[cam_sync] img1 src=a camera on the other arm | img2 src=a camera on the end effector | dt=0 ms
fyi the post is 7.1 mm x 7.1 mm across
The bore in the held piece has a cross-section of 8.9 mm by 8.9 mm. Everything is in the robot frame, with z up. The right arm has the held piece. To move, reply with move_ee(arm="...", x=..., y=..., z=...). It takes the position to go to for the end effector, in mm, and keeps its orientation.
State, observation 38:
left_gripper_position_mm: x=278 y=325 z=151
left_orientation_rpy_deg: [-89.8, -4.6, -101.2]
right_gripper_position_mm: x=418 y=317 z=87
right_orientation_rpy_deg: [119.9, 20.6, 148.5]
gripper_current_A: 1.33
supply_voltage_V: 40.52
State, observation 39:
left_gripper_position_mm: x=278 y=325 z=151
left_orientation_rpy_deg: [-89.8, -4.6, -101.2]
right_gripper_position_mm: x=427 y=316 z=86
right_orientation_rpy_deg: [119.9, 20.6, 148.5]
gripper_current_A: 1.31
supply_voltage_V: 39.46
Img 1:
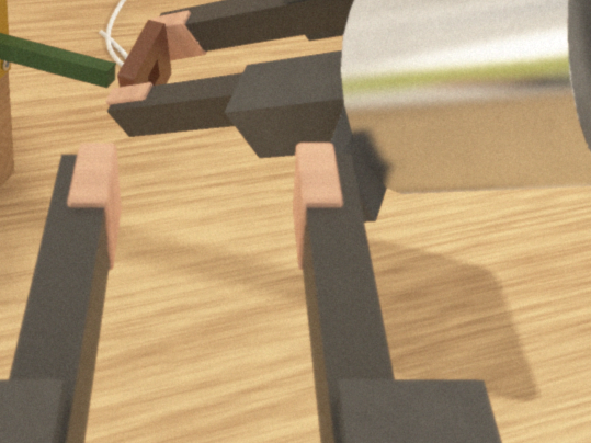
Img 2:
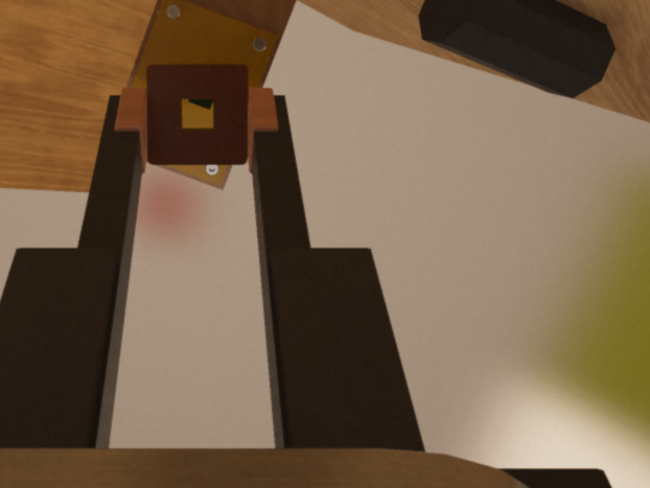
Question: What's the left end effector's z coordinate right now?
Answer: 151

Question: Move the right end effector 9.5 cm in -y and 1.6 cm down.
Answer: move_ee(arm="right", x=427, y=221, z=70)

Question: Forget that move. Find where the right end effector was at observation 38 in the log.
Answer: x=418 y=317 z=87
